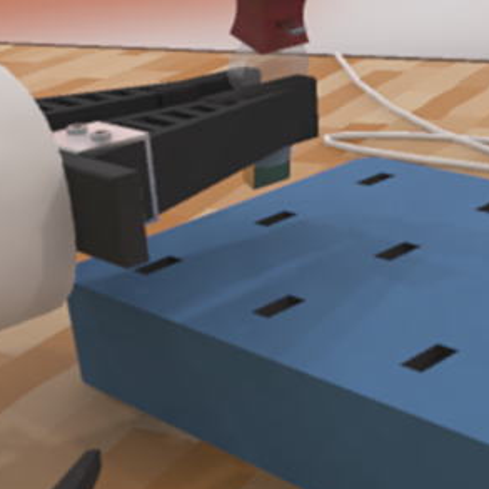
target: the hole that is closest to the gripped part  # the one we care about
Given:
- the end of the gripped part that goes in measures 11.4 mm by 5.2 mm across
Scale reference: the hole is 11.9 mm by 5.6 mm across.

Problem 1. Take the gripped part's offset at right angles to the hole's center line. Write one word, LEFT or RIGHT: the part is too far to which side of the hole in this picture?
LEFT
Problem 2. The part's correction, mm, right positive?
1.6 mm
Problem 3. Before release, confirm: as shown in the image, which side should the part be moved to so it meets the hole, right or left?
Right
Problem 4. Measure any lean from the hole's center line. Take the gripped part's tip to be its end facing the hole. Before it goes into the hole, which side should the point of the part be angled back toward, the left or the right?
It should be angled back toward the right.
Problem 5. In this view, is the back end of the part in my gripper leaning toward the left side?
No
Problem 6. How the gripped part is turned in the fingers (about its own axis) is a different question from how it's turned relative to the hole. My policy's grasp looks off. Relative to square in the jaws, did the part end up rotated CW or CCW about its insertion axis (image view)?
CW
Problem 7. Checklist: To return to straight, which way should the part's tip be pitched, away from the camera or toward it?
The tip should be pitched 14° toward the camera.
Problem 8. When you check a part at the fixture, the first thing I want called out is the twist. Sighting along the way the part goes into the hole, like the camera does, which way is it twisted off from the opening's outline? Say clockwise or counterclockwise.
clockwise
